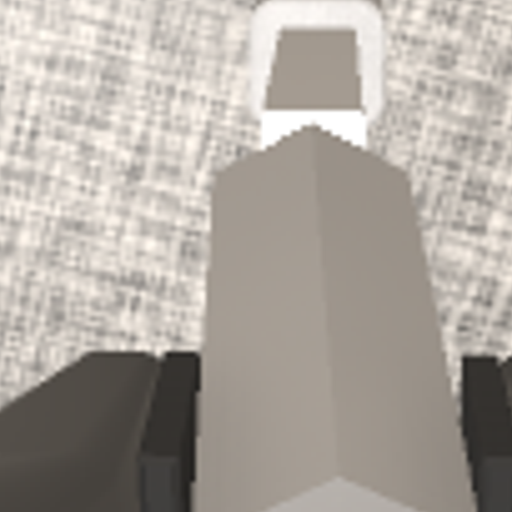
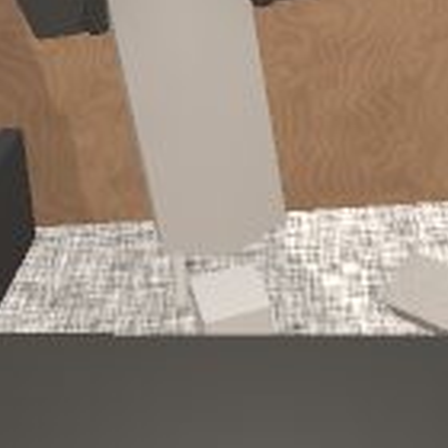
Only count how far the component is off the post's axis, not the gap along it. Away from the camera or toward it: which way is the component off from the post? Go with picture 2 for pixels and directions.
away
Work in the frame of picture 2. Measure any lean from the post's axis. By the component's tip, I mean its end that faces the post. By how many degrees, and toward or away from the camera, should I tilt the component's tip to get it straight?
10 degrees, away from the camera.
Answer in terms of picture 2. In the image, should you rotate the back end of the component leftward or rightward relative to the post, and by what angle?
Rightward, 5°
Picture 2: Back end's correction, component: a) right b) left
a
